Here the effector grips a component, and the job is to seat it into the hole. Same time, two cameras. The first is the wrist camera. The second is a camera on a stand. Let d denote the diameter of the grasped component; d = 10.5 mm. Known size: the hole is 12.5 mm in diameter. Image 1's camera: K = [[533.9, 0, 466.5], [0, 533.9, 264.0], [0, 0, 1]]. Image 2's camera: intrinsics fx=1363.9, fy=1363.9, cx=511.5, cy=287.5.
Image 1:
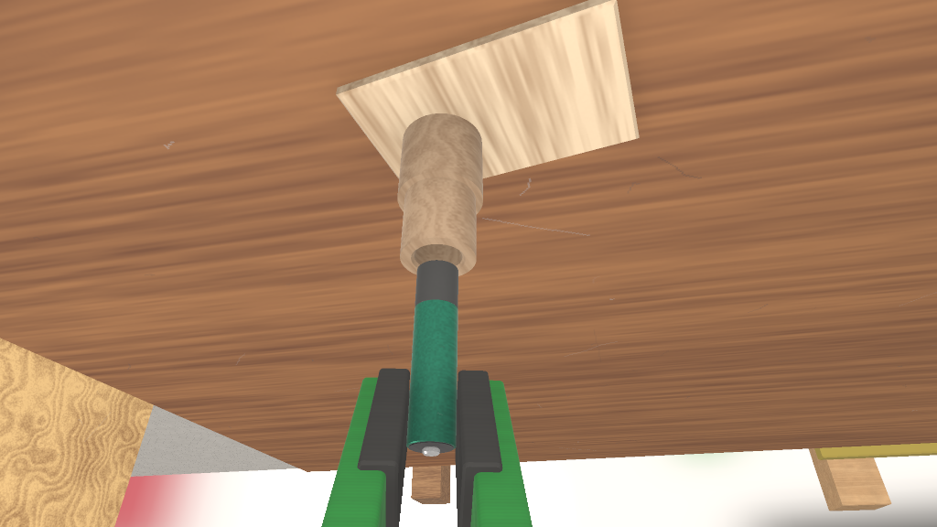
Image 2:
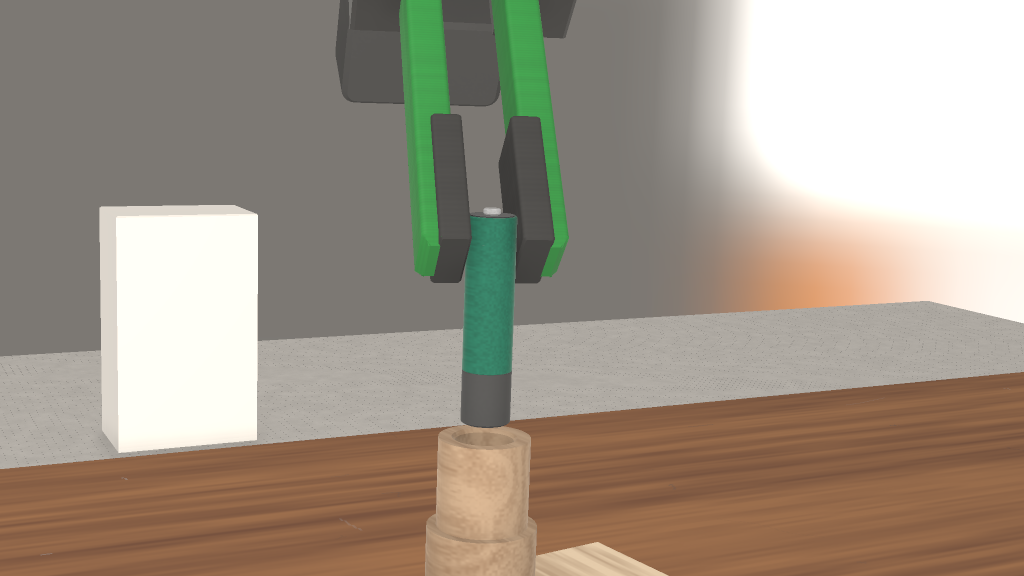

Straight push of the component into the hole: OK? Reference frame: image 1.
Yes. It's lined up and straight, so slide it straight in.
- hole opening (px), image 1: (438, 259)
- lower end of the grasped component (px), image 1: (437, 270)
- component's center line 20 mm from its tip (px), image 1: (435, 342)
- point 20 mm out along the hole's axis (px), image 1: (435, 330)
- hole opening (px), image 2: (484, 436)
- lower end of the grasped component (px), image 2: (485, 422)
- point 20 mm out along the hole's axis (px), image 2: (487, 344)
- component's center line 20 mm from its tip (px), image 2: (488, 329)
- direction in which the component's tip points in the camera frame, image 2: [-0.04, 0.99, 0.16]
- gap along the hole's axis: 3 mm
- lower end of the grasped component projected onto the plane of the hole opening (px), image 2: (484, 436)
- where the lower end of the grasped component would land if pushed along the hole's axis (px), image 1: (438, 259)
